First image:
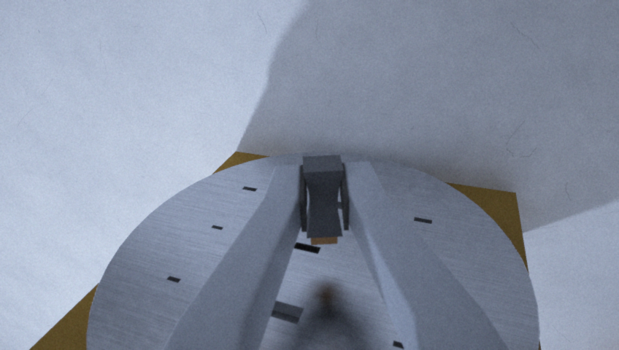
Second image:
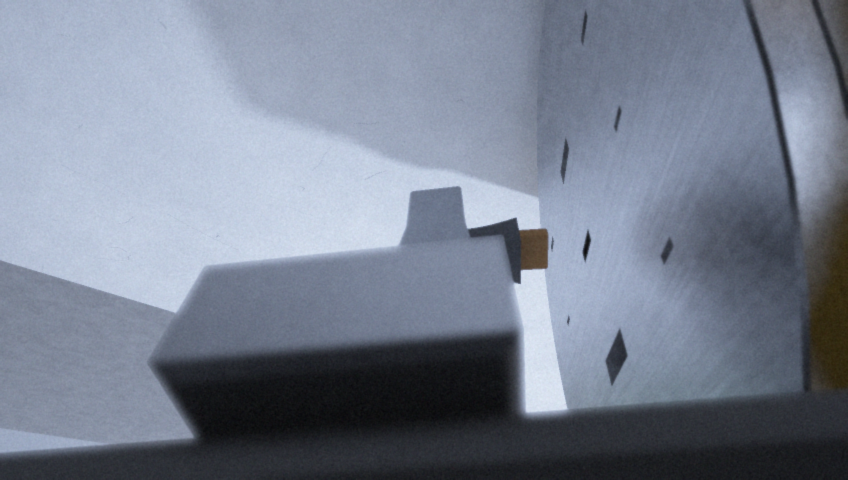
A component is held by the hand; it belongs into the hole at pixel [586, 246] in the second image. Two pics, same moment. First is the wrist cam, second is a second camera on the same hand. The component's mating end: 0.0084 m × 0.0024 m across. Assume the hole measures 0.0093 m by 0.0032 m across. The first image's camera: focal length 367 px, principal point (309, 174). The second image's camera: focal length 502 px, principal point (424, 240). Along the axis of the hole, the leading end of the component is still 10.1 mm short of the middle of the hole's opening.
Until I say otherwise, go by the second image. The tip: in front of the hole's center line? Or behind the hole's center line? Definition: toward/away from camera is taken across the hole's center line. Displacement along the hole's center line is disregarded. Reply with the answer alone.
in front
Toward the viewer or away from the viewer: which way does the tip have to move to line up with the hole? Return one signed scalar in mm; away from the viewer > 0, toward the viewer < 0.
+10
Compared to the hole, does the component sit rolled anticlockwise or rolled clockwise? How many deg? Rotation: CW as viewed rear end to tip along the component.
anticlockwise, 22.2 degrees
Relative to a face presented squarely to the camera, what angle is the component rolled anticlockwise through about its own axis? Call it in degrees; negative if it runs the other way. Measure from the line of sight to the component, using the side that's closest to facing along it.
-33.7
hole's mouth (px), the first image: (306, 247)
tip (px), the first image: (324, 242)
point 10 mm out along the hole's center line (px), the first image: (305, 226)
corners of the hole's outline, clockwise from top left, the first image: (296, 242), (321, 247), (318, 253), (292, 248)
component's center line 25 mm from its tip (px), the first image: (322, 174)
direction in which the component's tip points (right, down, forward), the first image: [0.04, 0.85, 0.52]
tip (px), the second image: (547, 248)
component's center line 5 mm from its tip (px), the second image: (522, 250)
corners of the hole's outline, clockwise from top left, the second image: (587, 227), (591, 240), (585, 263), (582, 252)
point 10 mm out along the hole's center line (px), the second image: (541, 250)
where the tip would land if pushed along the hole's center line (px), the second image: (597, 244)
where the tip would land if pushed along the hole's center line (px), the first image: (324, 264)
